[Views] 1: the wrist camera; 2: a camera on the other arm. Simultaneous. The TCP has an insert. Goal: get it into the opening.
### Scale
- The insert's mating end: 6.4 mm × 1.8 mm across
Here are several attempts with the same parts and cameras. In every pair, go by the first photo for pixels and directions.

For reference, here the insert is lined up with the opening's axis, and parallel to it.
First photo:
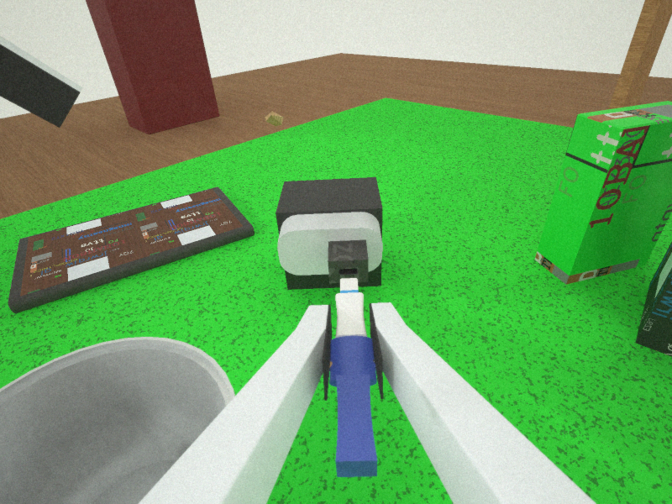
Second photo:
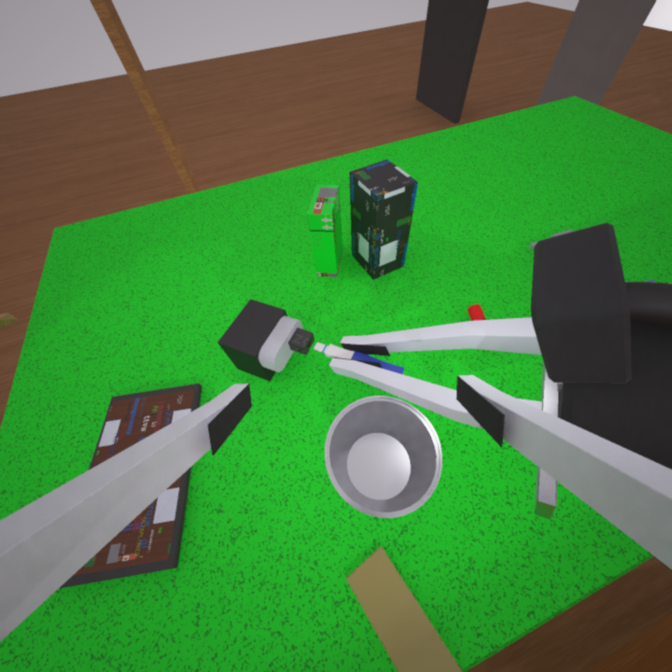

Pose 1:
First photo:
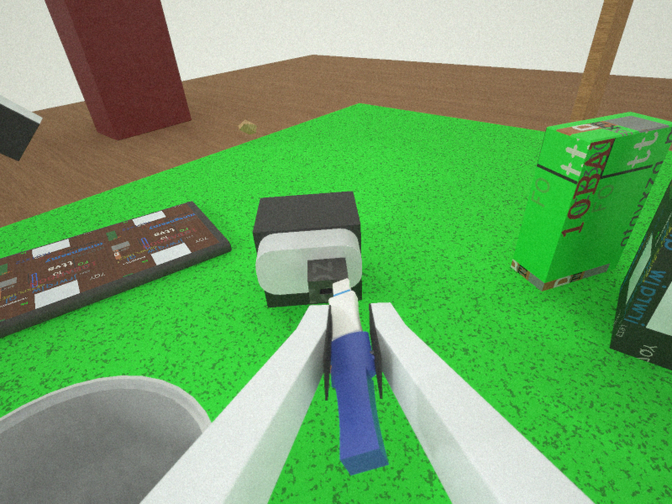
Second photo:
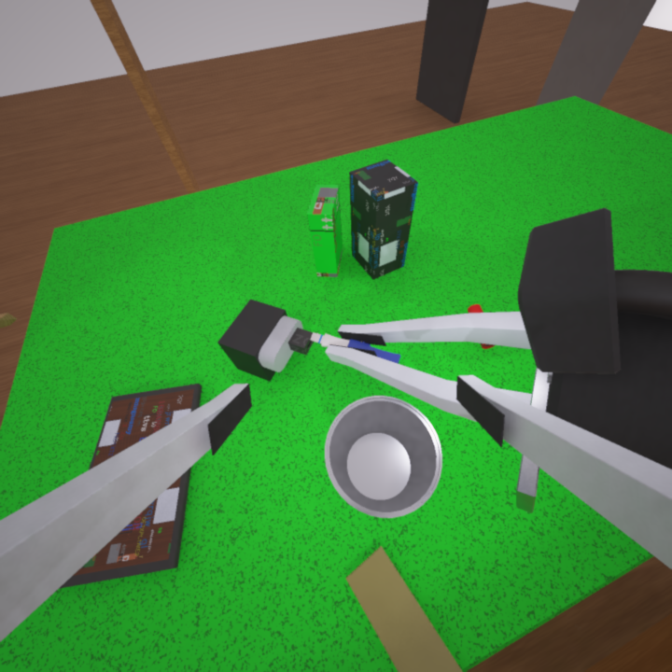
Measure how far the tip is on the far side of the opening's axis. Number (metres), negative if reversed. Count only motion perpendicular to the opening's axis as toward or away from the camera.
-0.0037
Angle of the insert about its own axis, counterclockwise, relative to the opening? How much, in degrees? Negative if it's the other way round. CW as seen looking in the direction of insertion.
18
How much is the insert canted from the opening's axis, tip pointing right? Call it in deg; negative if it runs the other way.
0
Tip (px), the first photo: (340, 282)
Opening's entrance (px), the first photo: (328, 291)
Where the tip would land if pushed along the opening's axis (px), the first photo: (340, 282)
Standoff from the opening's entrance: 0.0002 m

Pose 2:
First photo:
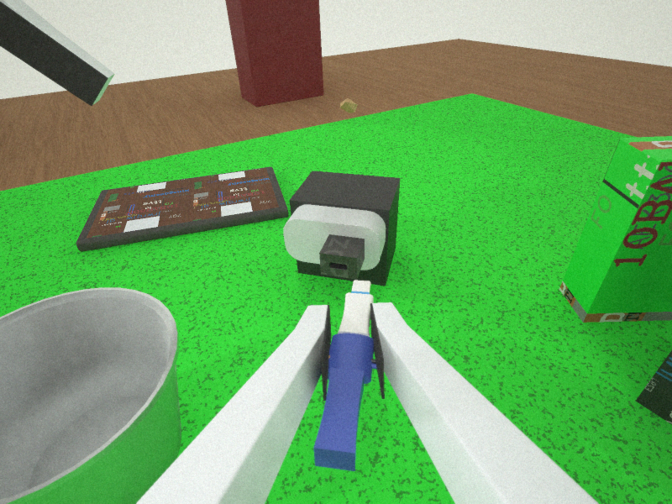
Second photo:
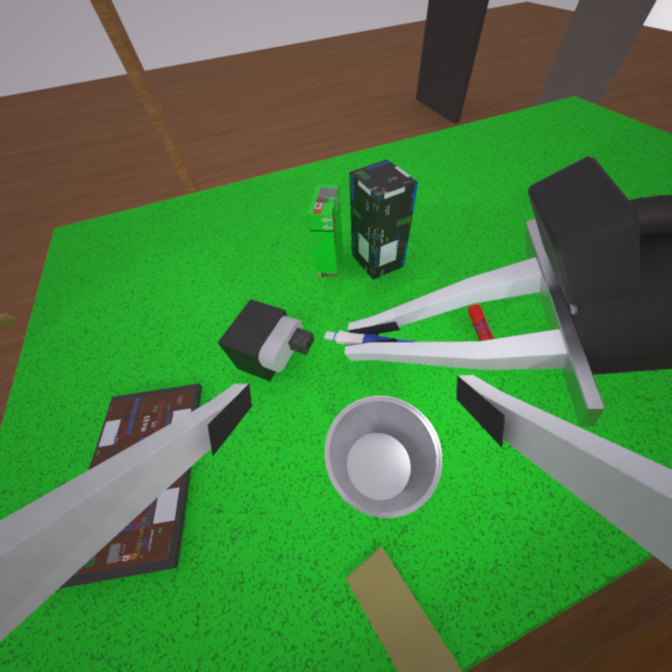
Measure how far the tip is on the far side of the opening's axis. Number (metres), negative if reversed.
-0.0041
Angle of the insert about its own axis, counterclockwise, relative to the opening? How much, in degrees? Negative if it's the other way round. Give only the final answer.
0
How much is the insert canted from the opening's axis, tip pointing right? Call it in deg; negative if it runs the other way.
-5
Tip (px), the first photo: (362, 282)
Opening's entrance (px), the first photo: (338, 266)
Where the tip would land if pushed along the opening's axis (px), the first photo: (366, 268)
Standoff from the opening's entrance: 0.0084 m

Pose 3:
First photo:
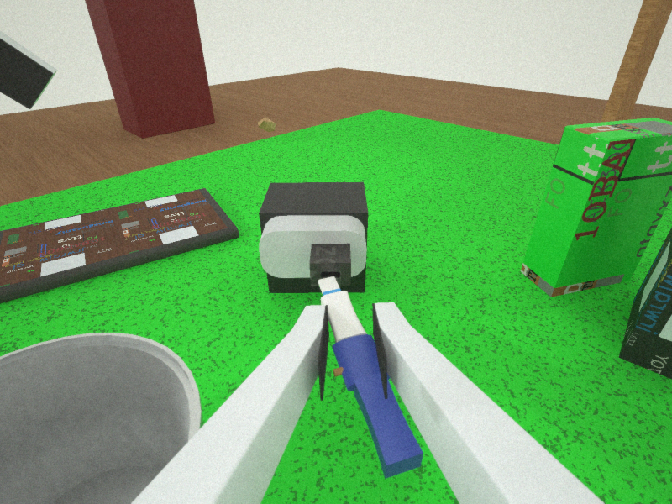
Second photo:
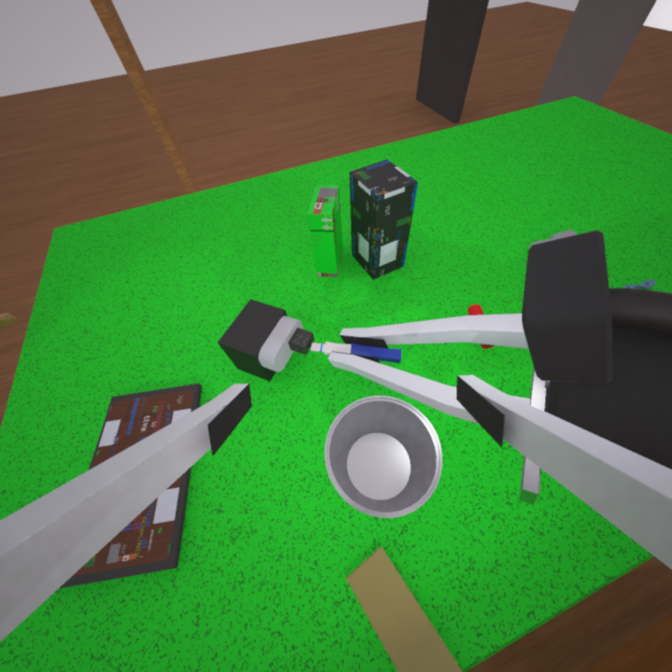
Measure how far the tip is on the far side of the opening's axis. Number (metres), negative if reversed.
0.0005
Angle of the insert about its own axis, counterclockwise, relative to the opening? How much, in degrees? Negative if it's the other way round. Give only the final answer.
2
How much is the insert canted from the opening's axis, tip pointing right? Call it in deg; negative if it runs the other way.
-17
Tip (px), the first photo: (326, 279)
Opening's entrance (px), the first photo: (330, 274)
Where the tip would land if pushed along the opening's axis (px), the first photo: (326, 276)
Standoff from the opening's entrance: 0.0023 m

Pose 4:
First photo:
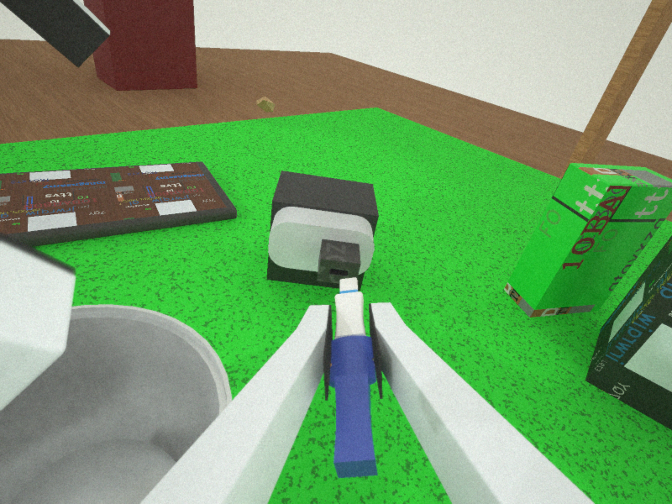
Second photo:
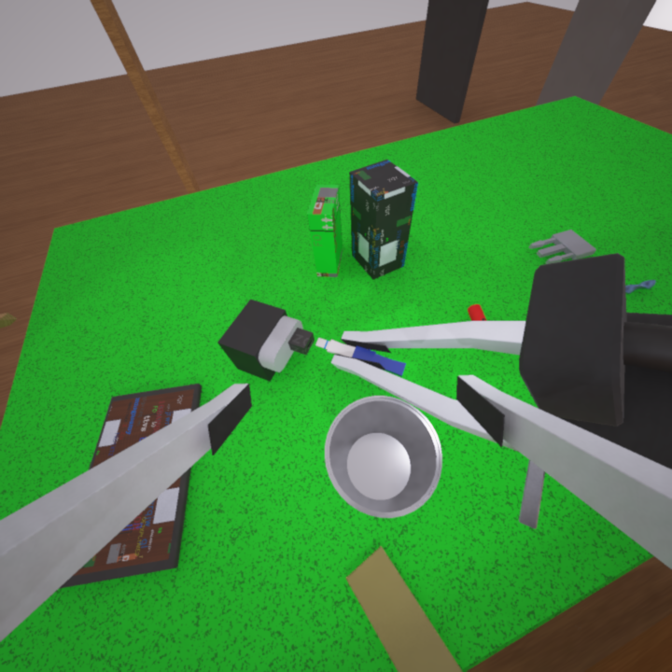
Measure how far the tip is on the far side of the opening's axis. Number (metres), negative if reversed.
-0.0002
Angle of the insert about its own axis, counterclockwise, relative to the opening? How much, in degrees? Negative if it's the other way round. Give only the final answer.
18
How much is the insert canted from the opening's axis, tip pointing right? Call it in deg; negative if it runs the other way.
0
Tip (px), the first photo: (348, 280)
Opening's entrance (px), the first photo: (338, 272)
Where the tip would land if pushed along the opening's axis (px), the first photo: (348, 271)
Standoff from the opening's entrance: 0.0051 m

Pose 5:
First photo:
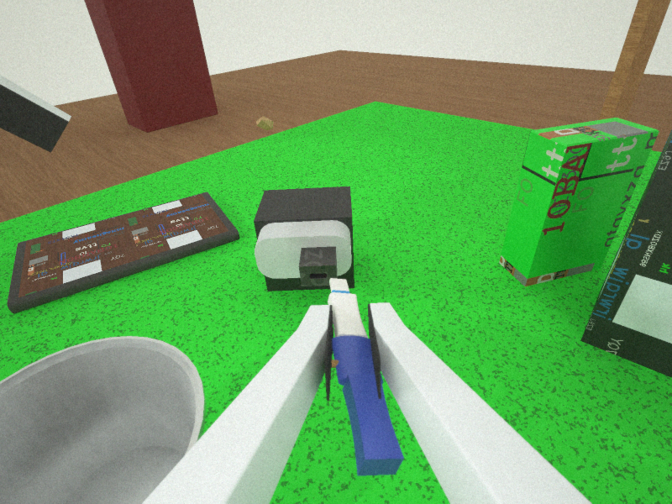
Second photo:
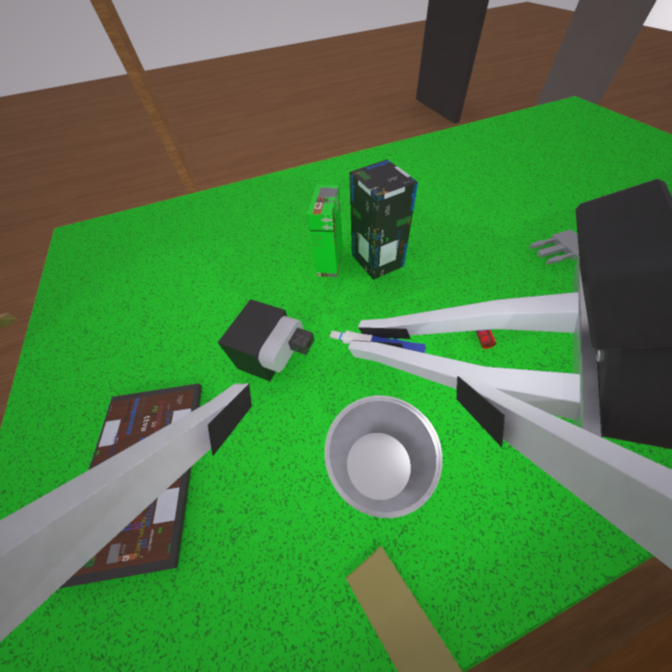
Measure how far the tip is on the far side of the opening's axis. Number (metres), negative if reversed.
-0.0100
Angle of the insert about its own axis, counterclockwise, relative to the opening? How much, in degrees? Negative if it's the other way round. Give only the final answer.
-15
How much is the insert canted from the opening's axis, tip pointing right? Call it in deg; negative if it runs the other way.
-8
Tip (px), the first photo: (337, 280)
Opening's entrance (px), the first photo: (318, 276)
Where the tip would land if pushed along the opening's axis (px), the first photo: (337, 256)
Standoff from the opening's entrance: 0.0151 m
